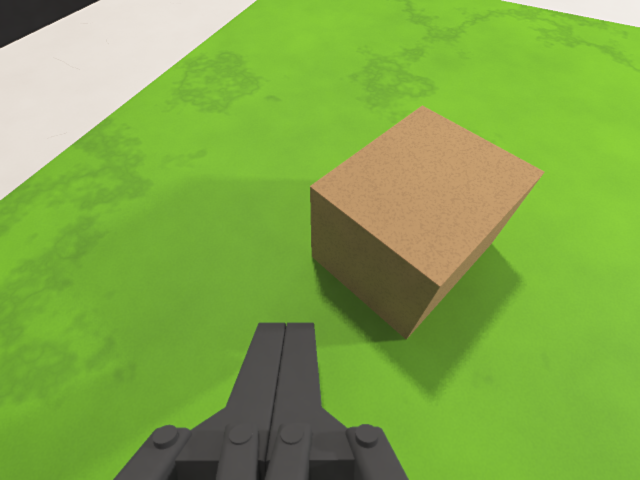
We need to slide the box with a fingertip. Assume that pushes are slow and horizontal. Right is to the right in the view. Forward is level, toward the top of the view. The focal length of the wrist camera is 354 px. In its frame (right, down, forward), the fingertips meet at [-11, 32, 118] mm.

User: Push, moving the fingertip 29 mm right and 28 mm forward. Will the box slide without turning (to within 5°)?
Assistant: Yes

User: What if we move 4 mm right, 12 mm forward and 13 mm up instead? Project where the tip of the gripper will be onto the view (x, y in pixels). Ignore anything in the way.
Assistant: [298, 286]

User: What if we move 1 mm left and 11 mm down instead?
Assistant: [285, 345]
